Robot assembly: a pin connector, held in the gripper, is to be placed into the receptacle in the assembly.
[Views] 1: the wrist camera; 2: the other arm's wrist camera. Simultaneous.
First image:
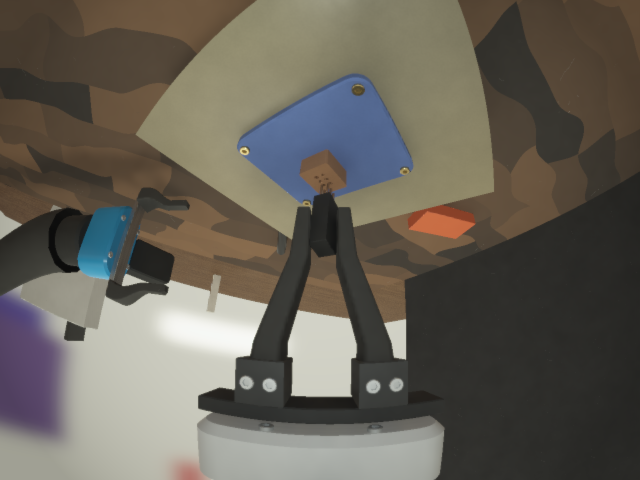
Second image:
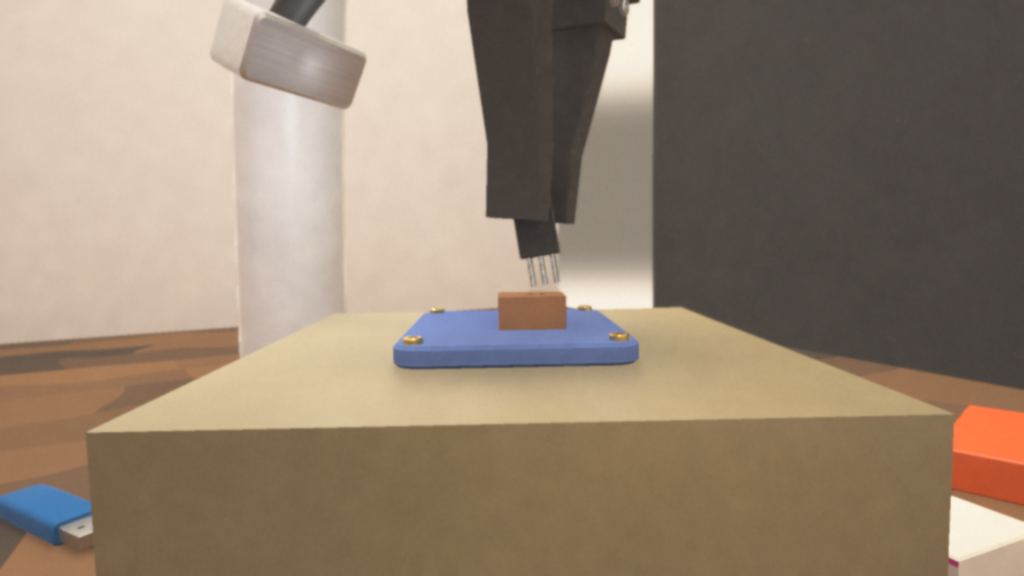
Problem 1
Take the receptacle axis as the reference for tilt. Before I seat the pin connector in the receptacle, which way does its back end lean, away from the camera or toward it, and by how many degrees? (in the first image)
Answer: Toward the camera, by 9 degrees.
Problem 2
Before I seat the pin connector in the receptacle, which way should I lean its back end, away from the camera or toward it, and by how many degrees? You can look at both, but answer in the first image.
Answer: Away from the camera, by 9 degrees.
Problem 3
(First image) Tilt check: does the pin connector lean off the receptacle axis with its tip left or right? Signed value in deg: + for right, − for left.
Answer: 1
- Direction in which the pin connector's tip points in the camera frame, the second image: [0.16, 0.99, 0.01]
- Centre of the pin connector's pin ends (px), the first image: (327, 189)
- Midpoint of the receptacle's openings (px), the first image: (323, 180)
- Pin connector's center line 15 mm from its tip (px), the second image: (537, 235)
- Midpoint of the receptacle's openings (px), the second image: (530, 294)
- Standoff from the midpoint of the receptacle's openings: 2.8 mm
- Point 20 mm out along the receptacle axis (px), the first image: (320, 214)
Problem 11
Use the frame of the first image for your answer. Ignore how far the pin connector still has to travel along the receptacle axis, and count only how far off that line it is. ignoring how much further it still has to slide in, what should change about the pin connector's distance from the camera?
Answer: make it closer
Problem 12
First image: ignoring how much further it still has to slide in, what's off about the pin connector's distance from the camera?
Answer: it's too far
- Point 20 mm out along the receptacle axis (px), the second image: (530, 227)
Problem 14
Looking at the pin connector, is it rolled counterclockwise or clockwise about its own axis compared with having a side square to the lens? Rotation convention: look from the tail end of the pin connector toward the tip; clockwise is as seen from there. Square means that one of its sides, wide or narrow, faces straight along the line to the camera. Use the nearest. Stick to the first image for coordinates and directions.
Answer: Counterclockwise
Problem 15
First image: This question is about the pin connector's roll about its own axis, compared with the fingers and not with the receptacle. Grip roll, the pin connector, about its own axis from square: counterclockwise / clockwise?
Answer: Counterclockwise
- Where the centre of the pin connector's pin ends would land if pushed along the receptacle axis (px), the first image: (328, 185)
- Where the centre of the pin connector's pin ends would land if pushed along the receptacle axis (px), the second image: (545, 293)
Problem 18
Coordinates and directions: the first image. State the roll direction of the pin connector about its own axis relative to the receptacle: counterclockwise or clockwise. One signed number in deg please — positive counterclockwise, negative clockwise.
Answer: -10
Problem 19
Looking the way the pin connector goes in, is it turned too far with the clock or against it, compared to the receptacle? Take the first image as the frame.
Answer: With it
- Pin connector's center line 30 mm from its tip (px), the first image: (323, 237)
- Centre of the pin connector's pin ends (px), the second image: (545, 284)
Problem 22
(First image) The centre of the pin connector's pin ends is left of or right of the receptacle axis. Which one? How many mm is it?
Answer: Right, 2.4 mm
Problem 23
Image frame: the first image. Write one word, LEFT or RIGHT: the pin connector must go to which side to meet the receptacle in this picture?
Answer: LEFT
